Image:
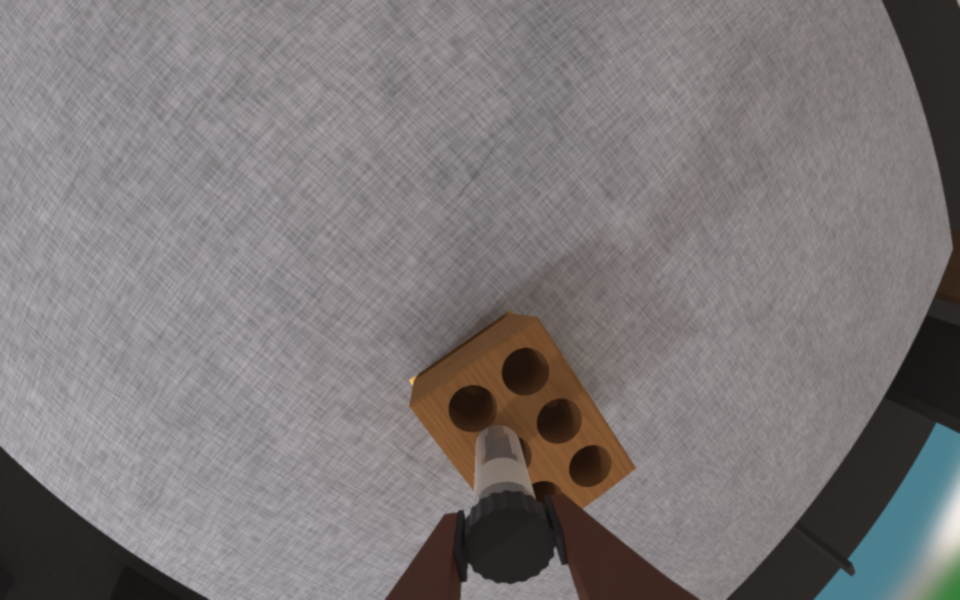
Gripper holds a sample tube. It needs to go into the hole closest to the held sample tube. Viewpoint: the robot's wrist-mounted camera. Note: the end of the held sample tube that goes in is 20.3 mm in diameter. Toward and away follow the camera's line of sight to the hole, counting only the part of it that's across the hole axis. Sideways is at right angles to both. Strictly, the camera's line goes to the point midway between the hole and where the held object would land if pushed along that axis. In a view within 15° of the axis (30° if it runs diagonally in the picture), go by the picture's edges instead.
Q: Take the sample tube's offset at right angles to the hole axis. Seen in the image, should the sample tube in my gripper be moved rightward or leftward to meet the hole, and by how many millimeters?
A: Rightward, 1.8 mm

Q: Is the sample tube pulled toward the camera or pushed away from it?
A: pulled

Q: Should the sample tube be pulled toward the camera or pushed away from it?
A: pushed

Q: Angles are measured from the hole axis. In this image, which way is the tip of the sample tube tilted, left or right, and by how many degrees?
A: Right, 6 degrees

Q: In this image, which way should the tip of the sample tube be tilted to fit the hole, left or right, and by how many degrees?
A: Left, 6 degrees

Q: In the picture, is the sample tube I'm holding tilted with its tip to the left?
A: No
